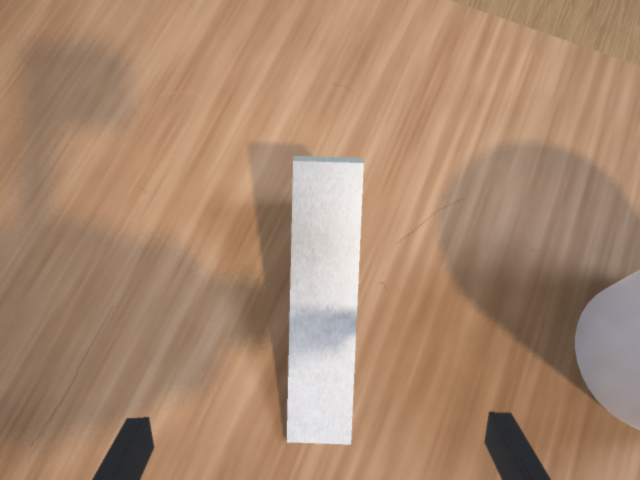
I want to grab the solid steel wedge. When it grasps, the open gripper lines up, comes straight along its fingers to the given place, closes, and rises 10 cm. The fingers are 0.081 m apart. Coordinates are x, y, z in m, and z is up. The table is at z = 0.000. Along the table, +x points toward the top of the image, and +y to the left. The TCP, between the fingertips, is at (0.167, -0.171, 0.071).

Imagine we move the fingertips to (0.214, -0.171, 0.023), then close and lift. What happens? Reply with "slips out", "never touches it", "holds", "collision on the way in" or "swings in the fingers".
holds
